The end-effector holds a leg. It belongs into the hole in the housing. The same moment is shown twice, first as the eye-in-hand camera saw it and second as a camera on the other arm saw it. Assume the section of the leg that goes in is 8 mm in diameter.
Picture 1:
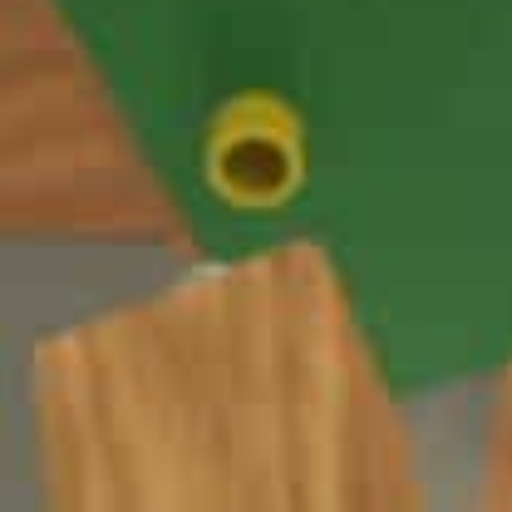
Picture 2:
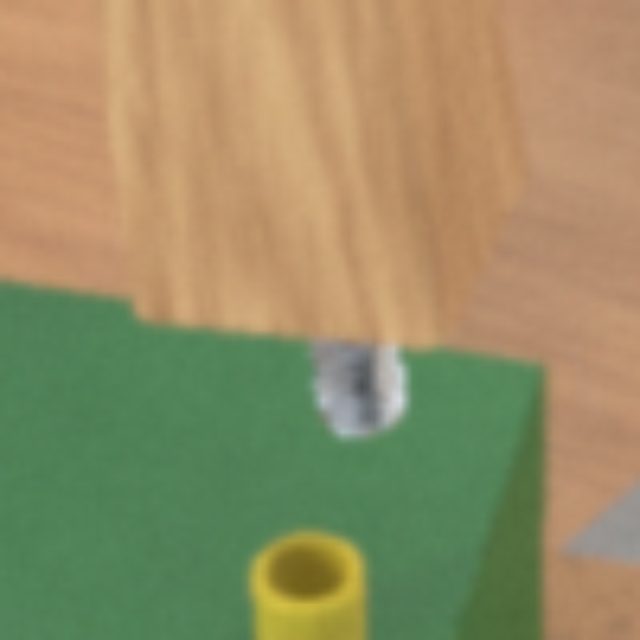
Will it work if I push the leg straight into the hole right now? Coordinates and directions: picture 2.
No. Tilt the leg's rear end 5.1° to the right and 4.2° nearer to the camera, pivoting on its tip. Move the leg 6.3 mm to the left. Then guide it straight in.
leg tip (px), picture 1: (211, 292)
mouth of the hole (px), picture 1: (254, 168)
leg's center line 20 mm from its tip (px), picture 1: (227, 401)
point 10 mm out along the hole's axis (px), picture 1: (253, 210)
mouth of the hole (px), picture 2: (307, 570)
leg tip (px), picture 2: (363, 411)
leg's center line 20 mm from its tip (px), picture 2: (336, 240)
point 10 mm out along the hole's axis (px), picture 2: (303, 497)
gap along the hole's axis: 20.6 mm
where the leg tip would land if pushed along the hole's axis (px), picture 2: (370, 566)
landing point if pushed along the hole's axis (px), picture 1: (217, 199)
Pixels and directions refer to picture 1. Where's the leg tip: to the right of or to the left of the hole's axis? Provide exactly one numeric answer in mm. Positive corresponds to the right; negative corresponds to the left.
-4.3
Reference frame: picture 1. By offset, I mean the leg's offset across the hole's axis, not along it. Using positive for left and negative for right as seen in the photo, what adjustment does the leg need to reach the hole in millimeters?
-4.3 mm
